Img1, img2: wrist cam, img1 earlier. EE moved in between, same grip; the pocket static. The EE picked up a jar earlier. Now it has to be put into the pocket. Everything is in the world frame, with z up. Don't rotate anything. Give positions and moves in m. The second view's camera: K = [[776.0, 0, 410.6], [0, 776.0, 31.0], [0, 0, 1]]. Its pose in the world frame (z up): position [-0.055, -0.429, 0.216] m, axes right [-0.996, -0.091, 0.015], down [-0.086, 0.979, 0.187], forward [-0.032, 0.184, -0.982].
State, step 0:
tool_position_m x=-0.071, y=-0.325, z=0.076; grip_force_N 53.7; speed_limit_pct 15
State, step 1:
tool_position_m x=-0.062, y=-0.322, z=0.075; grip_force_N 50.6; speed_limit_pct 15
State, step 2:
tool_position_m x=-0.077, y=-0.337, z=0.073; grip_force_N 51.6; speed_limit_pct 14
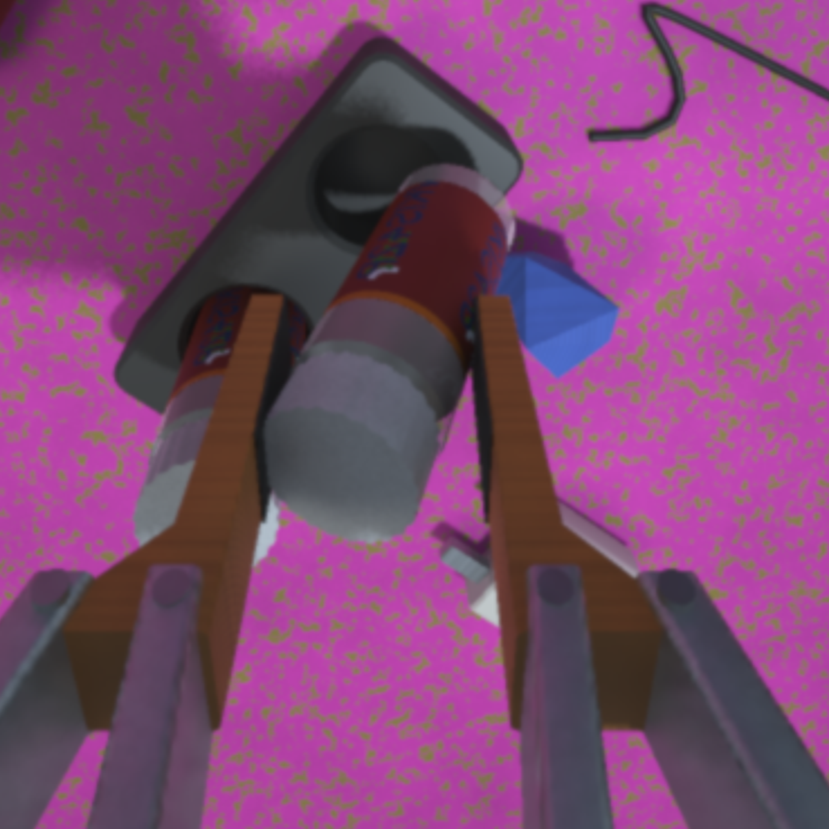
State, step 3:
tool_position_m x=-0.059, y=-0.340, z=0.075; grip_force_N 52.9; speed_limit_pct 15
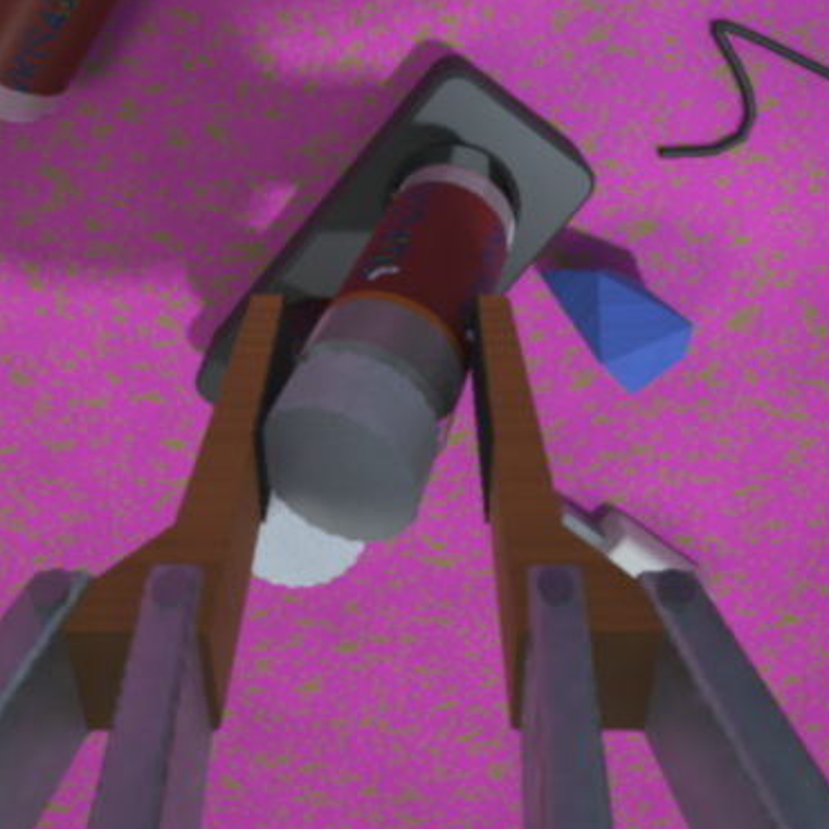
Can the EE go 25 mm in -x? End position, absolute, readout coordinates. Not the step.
x=-0.084, y=-0.340, z=0.075
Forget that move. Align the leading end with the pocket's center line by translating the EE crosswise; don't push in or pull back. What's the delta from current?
x=0.000, y=0.005, z=0.000
